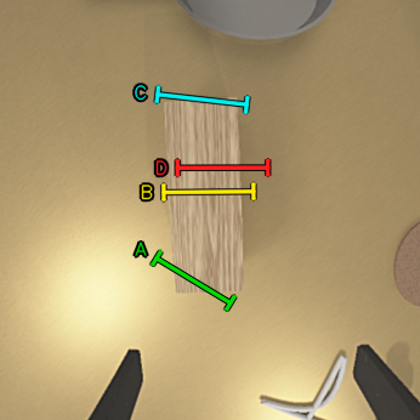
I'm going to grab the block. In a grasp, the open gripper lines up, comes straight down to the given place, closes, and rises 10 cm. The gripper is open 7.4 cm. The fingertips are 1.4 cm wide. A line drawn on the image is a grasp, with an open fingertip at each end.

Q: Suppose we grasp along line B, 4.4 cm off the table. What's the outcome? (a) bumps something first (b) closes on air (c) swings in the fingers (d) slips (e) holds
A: e
